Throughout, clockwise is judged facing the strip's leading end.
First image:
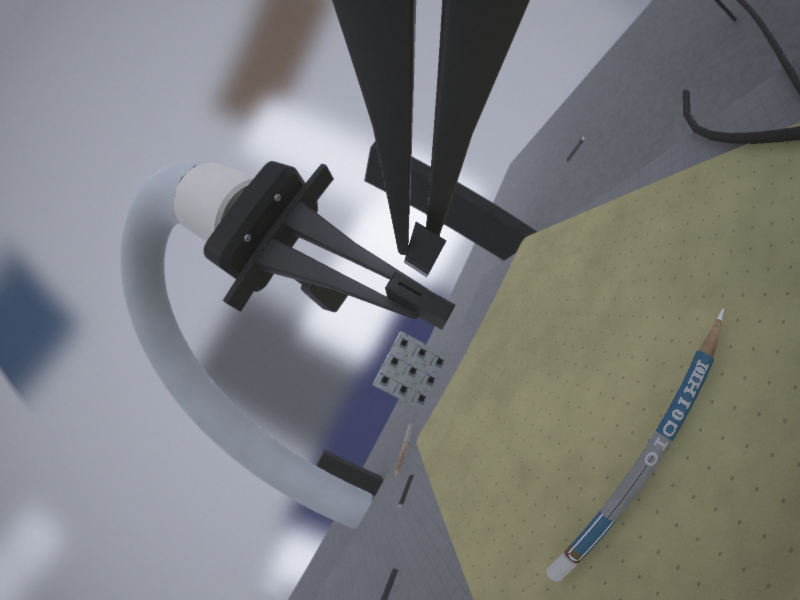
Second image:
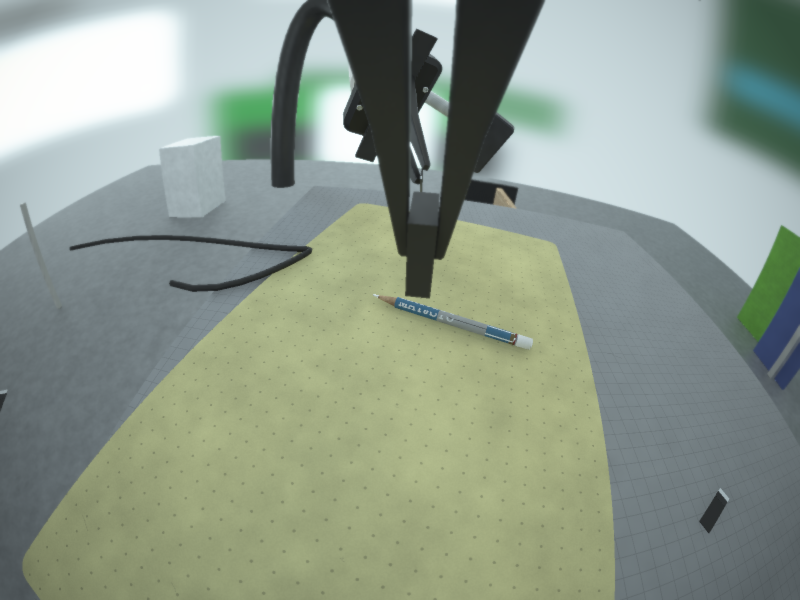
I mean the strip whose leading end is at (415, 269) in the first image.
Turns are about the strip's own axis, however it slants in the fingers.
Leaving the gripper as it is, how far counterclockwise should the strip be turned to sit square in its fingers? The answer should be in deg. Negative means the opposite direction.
-27.2
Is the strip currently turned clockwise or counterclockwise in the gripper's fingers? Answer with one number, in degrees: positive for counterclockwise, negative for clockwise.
27.2
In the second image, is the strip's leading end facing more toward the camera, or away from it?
Toward
